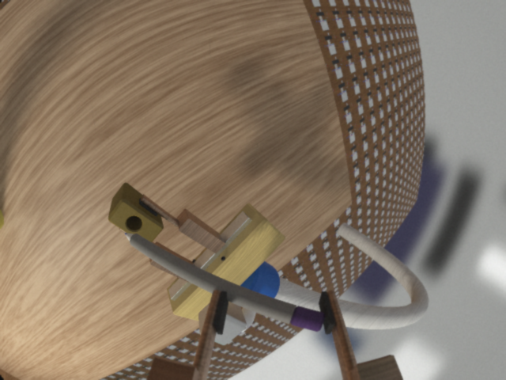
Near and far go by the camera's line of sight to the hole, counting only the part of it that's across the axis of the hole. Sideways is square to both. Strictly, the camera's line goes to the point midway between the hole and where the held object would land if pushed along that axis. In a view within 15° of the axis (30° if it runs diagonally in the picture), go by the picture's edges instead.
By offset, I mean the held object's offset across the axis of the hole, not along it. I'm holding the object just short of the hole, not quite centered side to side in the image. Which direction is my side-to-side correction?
Rightward.
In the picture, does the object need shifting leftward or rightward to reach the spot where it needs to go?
It needs shifting rightward.
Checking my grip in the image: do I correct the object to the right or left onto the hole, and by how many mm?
Right, 7.4 mm
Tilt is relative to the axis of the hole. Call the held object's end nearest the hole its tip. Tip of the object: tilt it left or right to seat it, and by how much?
Right by 32°
